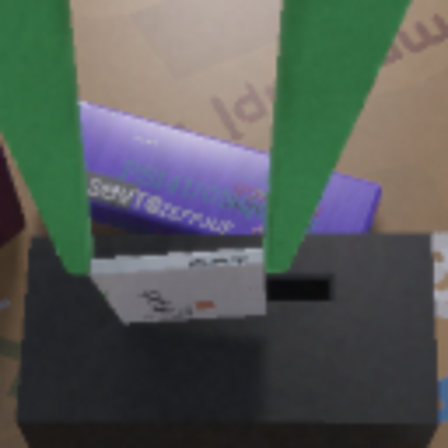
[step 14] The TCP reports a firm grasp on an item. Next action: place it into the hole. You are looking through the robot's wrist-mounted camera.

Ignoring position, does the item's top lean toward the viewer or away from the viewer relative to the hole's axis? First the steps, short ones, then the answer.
If it were straight, the item would be seen about 31° from end-on
It's seen about 13° from end-on
Its top leans 31 - 13 = 18° toward the viewer, so its bottom points away from the viewer
So: toward

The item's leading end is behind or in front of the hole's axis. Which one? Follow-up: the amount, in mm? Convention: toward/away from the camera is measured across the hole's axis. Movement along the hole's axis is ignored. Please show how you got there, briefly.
Bottom at [194, 312], hole at [253, 287]
Gap along the axis ≈ 2.3 mm
Pushed straight in, it lands at [194, 320]
Its miss has a component of 30.7 px toward the viewer
Scale that way ≈ 5.21 px/mm
Offset = 30.7 / 5.21 = 5.9 mm
So: in front, 5.9 mm

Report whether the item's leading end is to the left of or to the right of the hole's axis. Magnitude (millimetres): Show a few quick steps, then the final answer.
Bottom at [194, 312], hole at [253, 287]
Gap along the axis ≈ 2.3 mm
Pushed straight in, it lands at [194, 320]
Its miss has a component of 58.8 px to the left
Scale that way ≈ 5.85 px/mm
Offset = 58.8 / 5.85 = 10.1 mm
So: left, 10.1 mm
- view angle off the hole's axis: 32°
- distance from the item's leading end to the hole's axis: 11.6 mm
